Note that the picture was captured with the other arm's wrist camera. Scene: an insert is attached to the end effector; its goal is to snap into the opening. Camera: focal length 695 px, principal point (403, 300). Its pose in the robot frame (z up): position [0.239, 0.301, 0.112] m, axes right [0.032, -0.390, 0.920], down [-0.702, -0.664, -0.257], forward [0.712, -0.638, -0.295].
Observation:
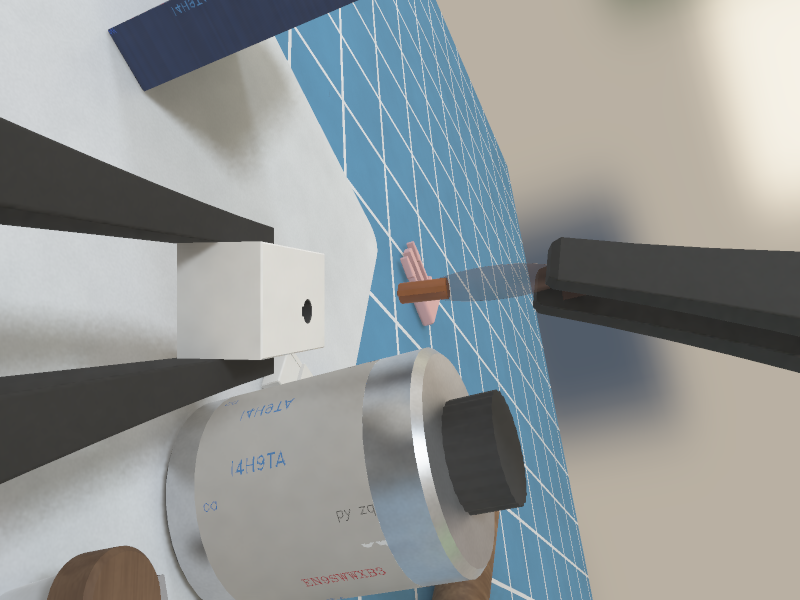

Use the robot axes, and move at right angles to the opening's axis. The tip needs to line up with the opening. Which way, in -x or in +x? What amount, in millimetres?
2.5 mm -x
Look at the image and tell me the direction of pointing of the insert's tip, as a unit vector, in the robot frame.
[0.08, 0.14, -0.99]
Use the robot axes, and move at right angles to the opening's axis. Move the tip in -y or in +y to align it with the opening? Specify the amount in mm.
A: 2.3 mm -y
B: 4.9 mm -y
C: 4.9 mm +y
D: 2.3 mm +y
A
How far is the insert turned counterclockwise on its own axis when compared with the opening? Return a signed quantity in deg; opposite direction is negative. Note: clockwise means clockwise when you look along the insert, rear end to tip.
1
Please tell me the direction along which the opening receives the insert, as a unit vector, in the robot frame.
[0.13, 0.24, -0.96]
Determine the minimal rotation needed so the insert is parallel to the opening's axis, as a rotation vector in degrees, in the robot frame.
[6, -3, 0]
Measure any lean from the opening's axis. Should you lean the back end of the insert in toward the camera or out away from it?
away
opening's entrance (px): (307, 311)
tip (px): (400, 293)
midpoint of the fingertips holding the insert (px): (541, 276)
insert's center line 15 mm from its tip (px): (477, 284)
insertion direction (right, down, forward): [-0.97, 0.00, 0.22]
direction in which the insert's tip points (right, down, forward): [-0.96, 0.11, 0.26]
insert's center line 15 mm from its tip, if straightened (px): (478, 293)
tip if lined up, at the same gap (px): (400, 311)
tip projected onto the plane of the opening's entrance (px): (307, 293)
